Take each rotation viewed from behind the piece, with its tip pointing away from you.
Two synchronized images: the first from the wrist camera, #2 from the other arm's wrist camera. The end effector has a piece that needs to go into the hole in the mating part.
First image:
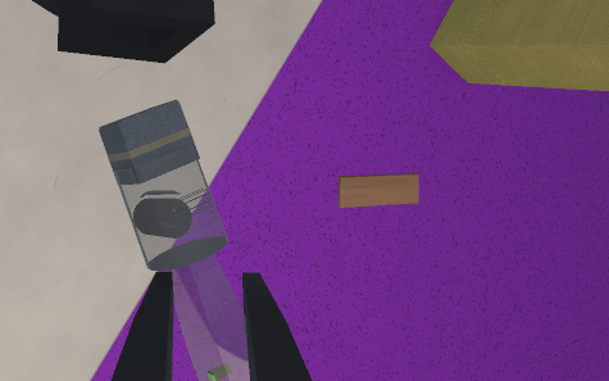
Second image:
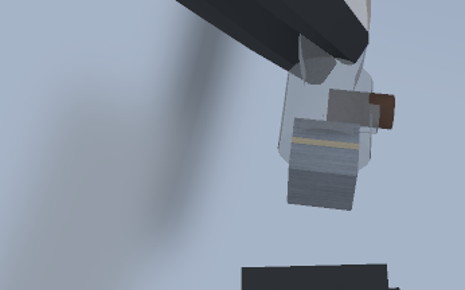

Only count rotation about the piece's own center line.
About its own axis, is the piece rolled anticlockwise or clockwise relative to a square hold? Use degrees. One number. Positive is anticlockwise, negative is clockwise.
-26
